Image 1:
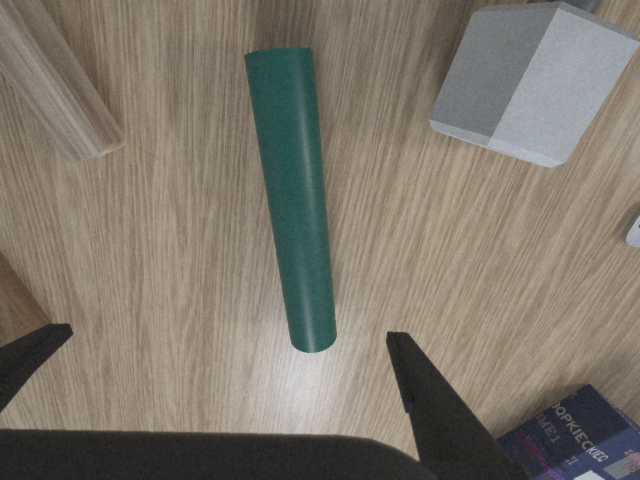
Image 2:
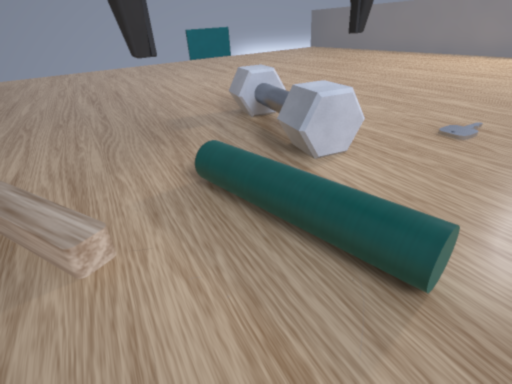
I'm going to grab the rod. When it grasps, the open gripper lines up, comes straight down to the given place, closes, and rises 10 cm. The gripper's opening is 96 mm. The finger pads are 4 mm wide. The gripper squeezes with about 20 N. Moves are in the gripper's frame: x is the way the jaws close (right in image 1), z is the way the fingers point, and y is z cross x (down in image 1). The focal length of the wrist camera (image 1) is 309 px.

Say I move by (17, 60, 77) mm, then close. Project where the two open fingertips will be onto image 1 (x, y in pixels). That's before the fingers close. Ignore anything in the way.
(220, 321) and (376, 325)

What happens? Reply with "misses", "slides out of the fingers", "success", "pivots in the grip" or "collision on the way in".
success

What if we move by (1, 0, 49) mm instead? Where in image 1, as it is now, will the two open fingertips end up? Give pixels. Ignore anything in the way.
(153, 254) and (366, 260)

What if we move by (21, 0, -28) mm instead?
(79, 416) and (503, 424)
